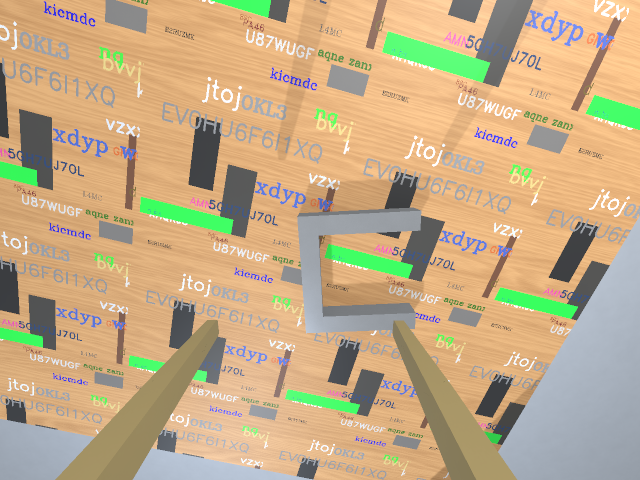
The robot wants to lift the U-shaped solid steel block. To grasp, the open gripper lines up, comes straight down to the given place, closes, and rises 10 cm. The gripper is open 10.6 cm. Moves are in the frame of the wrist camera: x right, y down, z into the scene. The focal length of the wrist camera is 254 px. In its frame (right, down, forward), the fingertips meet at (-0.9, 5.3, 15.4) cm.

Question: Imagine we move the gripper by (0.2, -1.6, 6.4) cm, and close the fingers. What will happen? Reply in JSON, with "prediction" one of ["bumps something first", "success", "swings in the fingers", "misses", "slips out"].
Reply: {"prediction": "success"}

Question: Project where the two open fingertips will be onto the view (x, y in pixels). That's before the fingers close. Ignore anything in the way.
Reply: (250, 282) and (374, 282)

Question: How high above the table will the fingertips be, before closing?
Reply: 0.5 cm

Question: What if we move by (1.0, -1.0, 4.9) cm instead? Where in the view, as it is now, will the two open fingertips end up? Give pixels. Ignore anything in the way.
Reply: (255, 293) and (387, 293)

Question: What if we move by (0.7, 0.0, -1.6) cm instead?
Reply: (219, 336) and (414, 337)

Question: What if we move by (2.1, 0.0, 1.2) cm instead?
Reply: (258, 319) and (420, 320)

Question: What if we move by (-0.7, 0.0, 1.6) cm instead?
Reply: (218, 318) and (376, 318)
